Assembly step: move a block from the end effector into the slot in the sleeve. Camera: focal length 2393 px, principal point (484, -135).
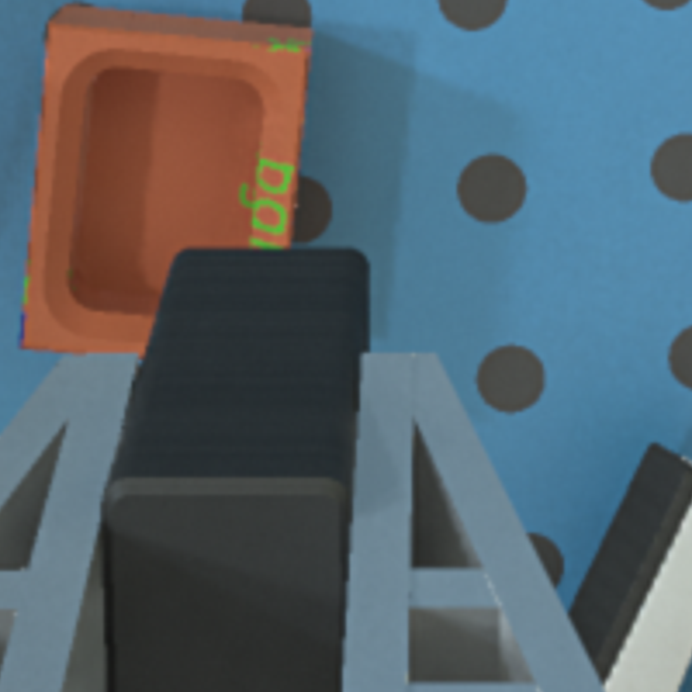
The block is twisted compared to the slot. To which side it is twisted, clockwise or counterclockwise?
Counterclockwise
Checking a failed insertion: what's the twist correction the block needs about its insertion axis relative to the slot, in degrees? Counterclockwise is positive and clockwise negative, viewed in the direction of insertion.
-6°
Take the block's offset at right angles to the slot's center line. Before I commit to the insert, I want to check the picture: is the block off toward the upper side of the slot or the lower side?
It's off toward the lower side in the picture.
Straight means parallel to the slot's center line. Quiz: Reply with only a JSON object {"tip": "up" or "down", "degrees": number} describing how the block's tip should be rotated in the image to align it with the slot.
{"tip": "down", "degrees": 8}
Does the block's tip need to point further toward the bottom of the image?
Yes
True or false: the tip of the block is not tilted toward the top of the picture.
False
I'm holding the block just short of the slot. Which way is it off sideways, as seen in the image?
Right.
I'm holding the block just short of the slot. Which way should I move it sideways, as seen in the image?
Left.
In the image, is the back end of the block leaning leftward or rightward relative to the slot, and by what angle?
Leftward, 2°
